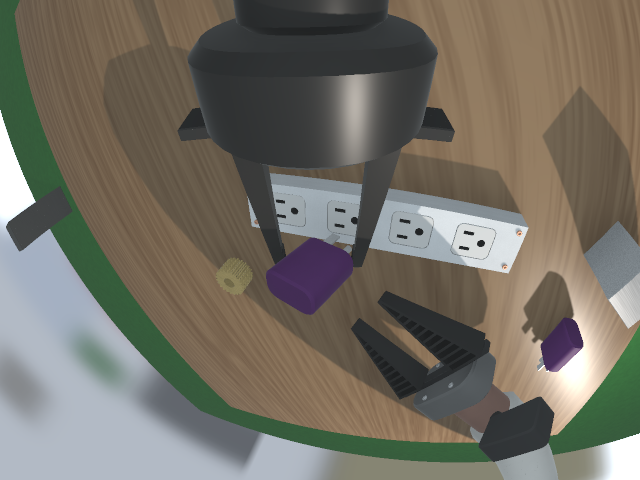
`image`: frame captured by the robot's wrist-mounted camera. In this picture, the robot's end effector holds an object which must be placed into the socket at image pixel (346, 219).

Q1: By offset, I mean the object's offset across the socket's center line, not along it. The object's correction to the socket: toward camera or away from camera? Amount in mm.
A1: Toward camera, 15.4 mm.
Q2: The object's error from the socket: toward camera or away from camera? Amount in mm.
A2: Away from camera, 15.4 mm.
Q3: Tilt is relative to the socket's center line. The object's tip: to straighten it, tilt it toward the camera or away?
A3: Away, by 6°.
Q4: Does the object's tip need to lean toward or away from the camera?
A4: It needs to lean away from the camera.
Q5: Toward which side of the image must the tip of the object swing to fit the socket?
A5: Left
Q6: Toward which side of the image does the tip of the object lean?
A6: Right
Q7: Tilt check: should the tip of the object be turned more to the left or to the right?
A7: left
